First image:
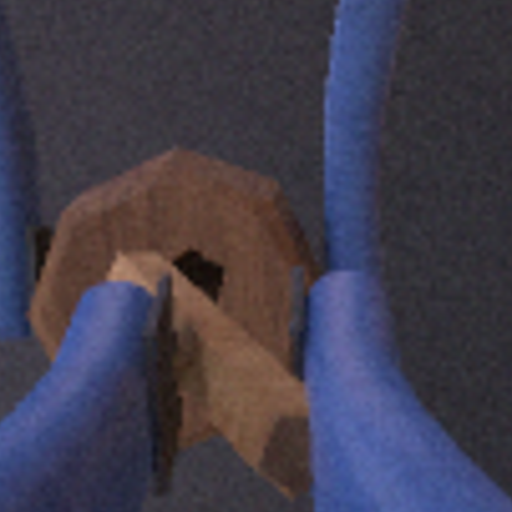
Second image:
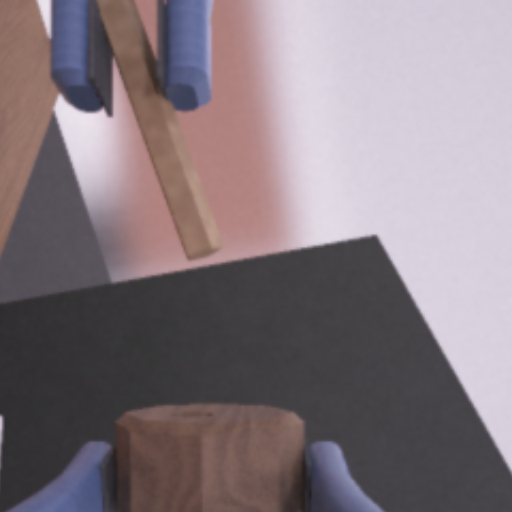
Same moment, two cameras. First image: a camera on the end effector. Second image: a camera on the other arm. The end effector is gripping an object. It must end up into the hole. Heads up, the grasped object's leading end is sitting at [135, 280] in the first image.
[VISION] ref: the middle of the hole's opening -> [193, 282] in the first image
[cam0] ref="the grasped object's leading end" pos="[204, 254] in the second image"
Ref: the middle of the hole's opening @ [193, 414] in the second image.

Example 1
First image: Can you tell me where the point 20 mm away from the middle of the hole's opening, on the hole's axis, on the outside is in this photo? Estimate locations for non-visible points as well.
[176, 318]
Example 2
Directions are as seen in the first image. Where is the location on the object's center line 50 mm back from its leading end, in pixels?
[274, 425]
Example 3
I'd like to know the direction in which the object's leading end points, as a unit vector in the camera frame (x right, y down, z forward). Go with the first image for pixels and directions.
[-0.32, -0.15, 0.93]
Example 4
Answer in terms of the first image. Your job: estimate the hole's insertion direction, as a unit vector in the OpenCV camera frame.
[0.02, -0.12, 0.99]
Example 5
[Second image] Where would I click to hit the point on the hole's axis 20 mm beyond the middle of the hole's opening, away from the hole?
[192, 313]
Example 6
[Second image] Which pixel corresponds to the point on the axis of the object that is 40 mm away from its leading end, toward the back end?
[130, 50]
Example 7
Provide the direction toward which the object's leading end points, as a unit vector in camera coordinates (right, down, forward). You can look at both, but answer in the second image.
[0.34, 0.94, 0.01]
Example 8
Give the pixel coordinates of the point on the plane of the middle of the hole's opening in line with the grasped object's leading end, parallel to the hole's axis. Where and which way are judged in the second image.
[205, 418]
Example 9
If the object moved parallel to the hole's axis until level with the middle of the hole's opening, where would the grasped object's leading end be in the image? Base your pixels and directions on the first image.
[167, 231]
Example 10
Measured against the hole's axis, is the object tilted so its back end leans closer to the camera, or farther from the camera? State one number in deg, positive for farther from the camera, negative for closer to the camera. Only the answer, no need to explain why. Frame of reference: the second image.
5
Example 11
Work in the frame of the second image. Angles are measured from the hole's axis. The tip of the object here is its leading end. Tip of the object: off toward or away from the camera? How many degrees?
Toward, 5°
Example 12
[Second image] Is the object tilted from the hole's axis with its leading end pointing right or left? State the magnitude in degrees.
right, 20°
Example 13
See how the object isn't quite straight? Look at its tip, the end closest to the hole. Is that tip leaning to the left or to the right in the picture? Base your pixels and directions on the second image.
Right
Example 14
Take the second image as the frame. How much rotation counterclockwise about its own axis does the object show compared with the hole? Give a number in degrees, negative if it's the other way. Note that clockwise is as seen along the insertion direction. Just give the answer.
26
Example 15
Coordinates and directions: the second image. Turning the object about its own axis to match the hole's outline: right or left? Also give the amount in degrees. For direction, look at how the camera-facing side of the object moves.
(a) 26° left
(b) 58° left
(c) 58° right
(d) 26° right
a
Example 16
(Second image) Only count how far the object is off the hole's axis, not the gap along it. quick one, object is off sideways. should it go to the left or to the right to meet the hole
to the left
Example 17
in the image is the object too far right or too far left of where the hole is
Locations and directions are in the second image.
too far right
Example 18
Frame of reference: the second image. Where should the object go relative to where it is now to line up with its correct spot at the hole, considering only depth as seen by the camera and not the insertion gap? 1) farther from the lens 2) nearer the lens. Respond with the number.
1
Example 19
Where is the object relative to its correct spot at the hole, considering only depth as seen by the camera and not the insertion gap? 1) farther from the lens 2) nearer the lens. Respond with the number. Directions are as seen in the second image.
2
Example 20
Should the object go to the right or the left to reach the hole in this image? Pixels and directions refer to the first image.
The right
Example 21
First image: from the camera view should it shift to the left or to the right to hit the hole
to the right
